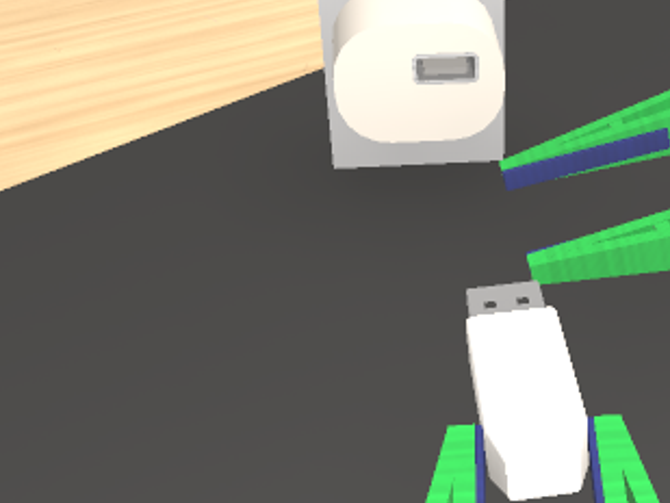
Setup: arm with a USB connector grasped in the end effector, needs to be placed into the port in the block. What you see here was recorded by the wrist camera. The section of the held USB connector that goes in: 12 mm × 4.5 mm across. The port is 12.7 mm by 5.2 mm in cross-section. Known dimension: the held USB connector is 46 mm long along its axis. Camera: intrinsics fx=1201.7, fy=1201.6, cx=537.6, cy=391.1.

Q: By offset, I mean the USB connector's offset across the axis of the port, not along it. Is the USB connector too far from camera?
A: Yes

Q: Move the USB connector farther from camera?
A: No

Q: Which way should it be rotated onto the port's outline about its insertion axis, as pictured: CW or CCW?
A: CW

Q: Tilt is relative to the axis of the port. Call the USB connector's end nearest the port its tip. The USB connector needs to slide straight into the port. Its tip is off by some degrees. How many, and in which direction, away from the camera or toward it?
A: 2 degrees, away from the camera.

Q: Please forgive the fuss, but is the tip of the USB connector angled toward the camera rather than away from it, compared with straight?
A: No

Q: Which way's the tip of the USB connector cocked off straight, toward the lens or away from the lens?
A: Away

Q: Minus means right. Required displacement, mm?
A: 2 mm

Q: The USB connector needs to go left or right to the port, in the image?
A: Left

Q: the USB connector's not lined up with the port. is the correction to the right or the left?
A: to the left
